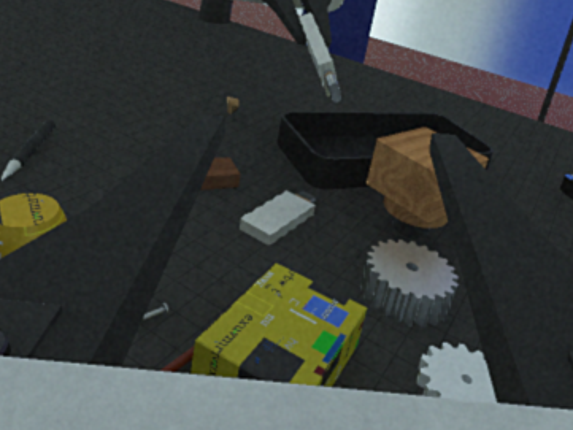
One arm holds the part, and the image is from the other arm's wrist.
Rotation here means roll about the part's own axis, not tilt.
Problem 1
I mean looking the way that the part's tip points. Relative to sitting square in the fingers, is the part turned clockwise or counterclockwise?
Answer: Clockwise
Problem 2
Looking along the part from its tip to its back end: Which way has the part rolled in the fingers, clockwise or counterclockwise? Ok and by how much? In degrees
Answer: 29° counterclockwise
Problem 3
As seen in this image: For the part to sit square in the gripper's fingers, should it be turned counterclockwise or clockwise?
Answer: Clockwise
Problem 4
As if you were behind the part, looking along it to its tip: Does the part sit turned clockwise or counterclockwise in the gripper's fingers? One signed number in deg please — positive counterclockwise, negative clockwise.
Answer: -29
